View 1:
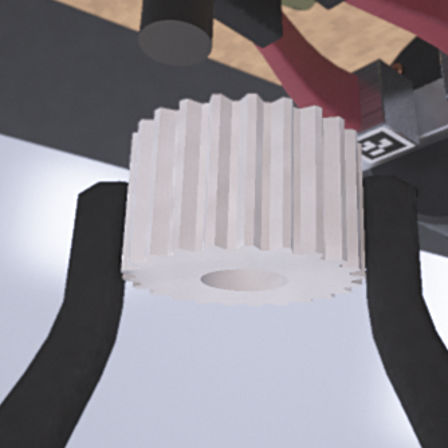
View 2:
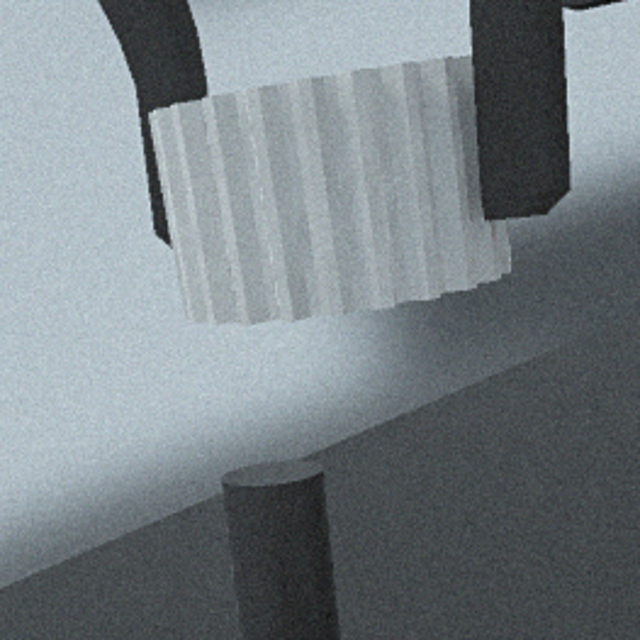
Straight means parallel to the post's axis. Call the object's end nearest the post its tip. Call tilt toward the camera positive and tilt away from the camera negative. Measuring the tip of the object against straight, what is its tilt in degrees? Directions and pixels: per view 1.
+4°
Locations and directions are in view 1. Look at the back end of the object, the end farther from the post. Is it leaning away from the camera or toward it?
Away
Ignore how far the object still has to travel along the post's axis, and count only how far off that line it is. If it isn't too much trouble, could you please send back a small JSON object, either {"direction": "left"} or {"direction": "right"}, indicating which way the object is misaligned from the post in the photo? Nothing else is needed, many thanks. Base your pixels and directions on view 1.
{"direction": "right"}
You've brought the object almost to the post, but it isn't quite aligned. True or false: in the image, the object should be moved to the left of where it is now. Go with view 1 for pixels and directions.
True
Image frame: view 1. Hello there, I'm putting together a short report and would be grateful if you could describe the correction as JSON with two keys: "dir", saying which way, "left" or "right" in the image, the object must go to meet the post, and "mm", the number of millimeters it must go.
{"dir": "left", "mm": 12}
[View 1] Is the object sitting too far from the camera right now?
No
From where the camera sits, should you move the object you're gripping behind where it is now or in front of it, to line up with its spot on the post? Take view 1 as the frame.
Behind
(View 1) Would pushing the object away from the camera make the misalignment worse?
No
